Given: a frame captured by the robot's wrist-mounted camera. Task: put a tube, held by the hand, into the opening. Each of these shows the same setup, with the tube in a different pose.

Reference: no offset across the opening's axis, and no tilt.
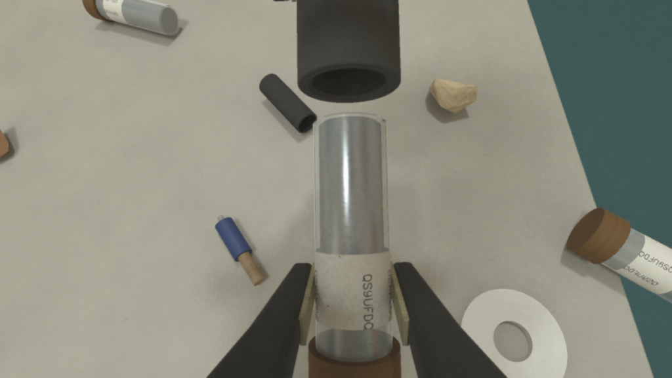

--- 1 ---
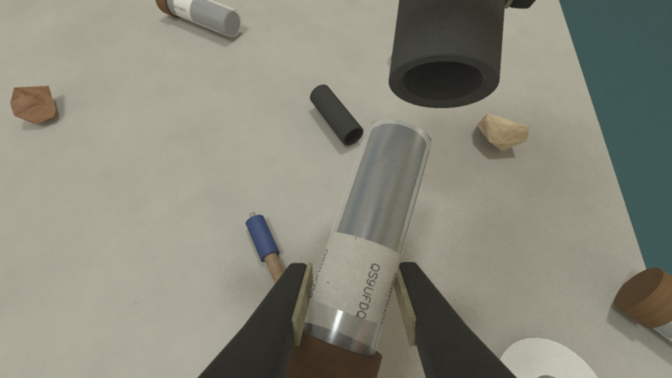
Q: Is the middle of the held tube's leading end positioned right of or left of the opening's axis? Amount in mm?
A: 12.0 mm left
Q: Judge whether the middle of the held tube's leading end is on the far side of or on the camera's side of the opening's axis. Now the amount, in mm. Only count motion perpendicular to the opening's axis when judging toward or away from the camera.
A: 12.4 mm to the far side
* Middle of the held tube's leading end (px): (399, 135)

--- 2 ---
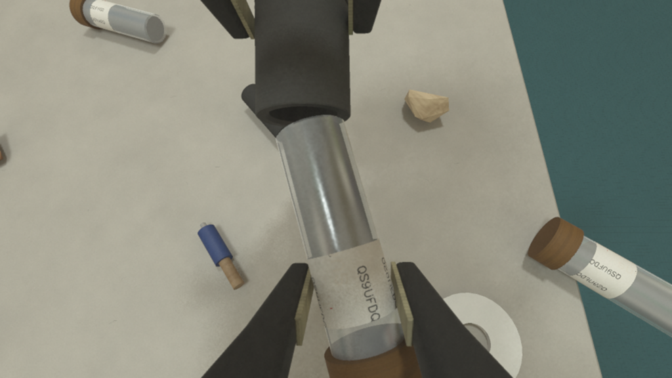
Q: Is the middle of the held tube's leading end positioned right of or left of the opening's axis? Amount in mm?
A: 2.1 mm right
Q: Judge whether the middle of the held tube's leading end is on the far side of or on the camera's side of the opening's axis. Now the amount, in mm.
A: 6.3 mm to the camera's side
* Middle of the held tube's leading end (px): (309, 129)
